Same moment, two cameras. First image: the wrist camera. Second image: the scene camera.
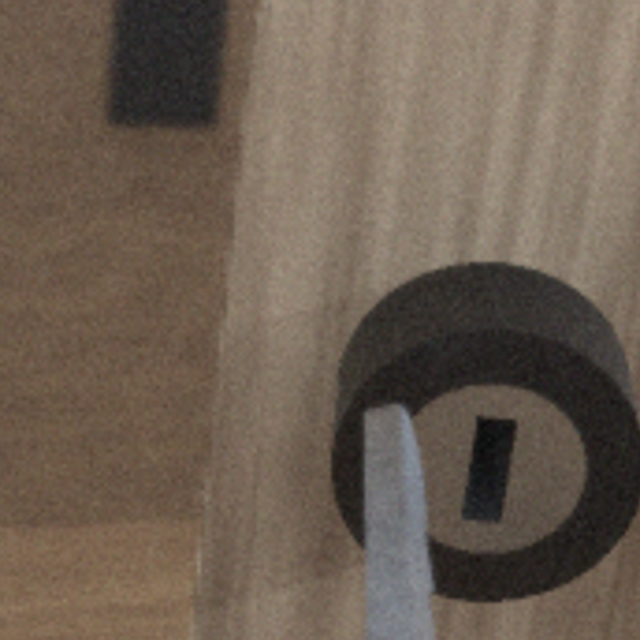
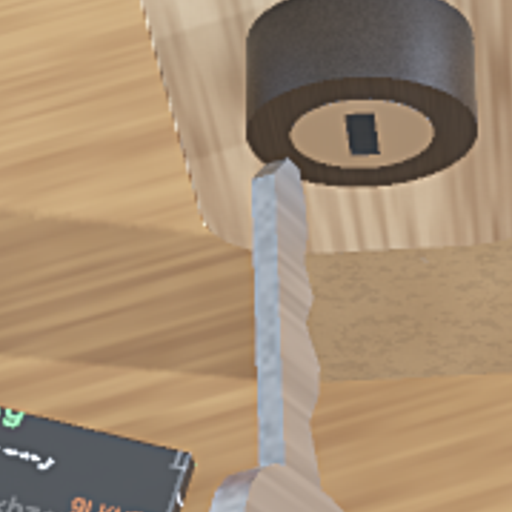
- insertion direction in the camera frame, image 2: [-0.03, -0.84, 0.54]
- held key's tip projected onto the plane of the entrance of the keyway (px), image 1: (397, 388)
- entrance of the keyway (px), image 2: (362, 134)
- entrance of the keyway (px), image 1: (489, 470)
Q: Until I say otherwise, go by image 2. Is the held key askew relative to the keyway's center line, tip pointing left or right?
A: left
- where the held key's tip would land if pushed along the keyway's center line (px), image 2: (281, 109)
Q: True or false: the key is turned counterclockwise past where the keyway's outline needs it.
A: True
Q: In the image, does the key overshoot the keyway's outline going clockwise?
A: No.
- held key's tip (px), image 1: (396, 436)
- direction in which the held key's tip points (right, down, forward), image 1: [-0.03, -0.34, 0.94]
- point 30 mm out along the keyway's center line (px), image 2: (368, 413)
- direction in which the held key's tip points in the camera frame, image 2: [-0.06, -0.84, 0.55]
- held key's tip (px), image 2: (281, 167)
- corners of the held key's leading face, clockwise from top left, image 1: (374, 424), (409, 416), (418, 447), (383, 455)
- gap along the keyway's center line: 6.4 mm
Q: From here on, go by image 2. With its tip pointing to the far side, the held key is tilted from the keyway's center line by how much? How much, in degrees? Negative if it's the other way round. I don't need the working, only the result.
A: 0.7
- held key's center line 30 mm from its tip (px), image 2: (292, 456)
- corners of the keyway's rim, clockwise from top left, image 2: (343, 113), (374, 112), (380, 154), (350, 155)
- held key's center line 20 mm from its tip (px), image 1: (404, 620)
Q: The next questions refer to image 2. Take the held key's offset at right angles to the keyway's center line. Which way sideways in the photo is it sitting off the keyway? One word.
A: left
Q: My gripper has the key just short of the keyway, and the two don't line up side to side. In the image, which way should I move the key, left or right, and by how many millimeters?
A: Right, 8.0 mm
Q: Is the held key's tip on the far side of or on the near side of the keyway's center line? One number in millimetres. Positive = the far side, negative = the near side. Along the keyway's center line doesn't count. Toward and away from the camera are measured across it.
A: -5.4
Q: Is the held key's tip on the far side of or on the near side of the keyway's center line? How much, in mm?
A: near side, 5.4 mm
